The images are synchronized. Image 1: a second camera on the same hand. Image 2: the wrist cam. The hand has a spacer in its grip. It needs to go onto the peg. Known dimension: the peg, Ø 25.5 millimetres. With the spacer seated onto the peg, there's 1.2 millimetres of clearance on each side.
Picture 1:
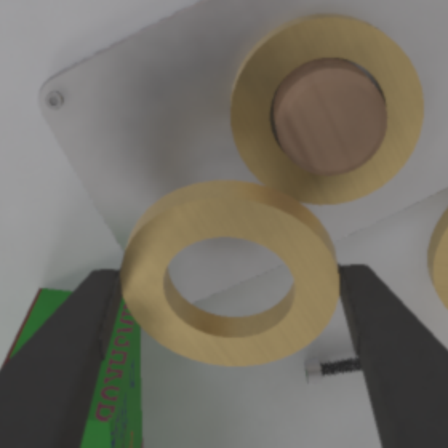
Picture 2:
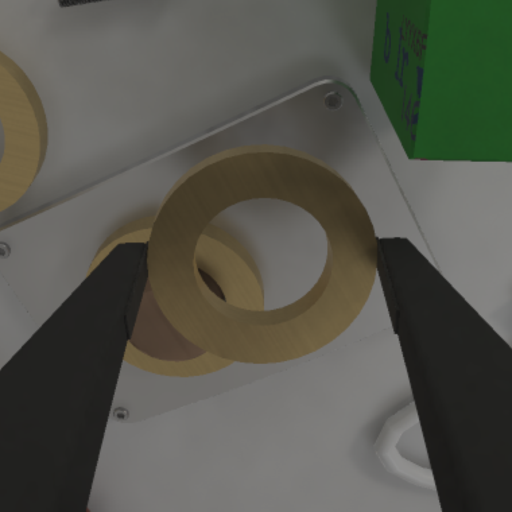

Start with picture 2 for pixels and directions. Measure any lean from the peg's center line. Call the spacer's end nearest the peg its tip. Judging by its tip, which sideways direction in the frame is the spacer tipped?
Left
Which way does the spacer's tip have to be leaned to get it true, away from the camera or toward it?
Toward
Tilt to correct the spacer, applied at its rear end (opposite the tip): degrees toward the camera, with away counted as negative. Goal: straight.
-9°
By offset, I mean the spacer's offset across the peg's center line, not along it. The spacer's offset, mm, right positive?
18.5 mm
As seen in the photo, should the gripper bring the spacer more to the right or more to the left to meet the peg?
It should bring it more to the left.
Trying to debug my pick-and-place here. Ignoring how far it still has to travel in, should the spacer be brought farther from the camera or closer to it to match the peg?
Farther
